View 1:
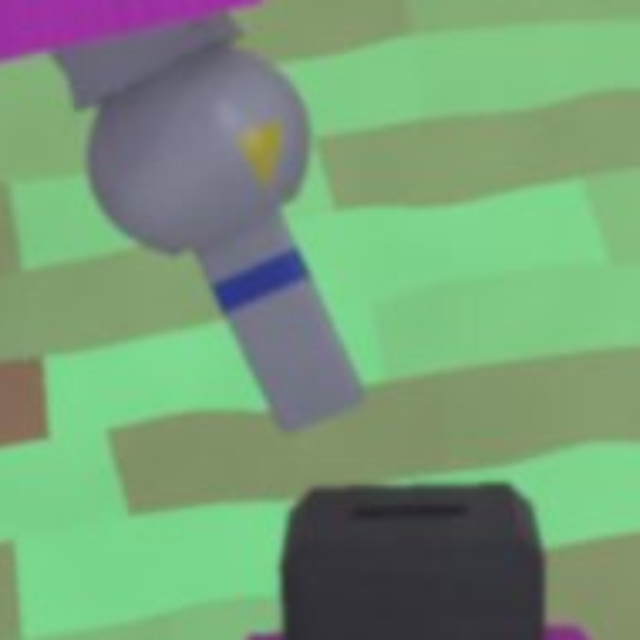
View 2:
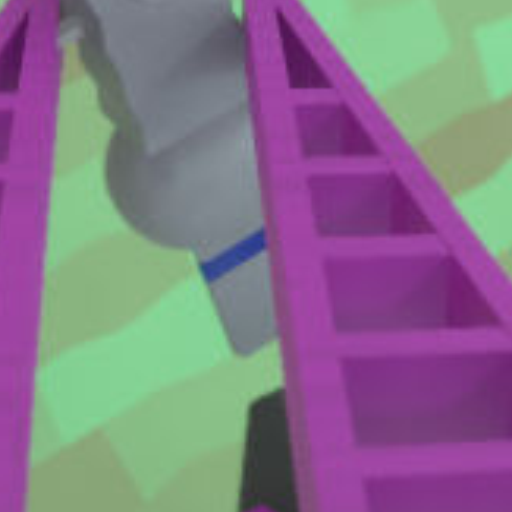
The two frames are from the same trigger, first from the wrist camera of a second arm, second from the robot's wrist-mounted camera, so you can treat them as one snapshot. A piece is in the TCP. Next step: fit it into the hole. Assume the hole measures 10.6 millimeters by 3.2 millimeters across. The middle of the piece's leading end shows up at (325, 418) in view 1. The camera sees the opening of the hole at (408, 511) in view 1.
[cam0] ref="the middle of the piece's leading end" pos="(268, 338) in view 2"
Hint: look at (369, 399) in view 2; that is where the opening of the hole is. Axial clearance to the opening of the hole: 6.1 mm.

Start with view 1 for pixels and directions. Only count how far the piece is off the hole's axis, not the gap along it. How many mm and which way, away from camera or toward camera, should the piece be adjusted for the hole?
10.1 mm toward the camera.

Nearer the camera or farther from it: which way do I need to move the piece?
Nearer the camera.

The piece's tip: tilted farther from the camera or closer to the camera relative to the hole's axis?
Closer

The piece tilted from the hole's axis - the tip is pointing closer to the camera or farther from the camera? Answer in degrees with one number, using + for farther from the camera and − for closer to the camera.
-5

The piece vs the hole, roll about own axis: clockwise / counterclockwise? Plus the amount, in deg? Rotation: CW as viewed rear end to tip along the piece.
13 deg clockwise

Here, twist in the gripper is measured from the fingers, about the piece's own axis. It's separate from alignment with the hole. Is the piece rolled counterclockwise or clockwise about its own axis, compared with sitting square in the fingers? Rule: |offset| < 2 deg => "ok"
Counterclockwise

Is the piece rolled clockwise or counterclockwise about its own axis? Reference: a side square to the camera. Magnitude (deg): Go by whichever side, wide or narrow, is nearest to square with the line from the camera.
21 deg clockwise

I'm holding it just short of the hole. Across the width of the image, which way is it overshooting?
To the left.

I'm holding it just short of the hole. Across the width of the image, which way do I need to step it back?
To the right.
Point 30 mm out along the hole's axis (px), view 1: (401, 174)
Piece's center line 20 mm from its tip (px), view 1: (233, 224)
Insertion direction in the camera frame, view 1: [0.00, 0.92, 0.39]
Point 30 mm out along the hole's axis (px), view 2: (402, 167)
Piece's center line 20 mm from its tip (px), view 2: (221, 210)
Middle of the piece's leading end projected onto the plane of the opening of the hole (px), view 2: (263, 382)
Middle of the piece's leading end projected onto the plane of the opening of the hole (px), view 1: (327, 480)

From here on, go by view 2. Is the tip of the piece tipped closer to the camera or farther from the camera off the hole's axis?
Farther

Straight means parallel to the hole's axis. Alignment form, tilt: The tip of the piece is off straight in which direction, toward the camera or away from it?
The tip is off straight by 15° away from the camera.
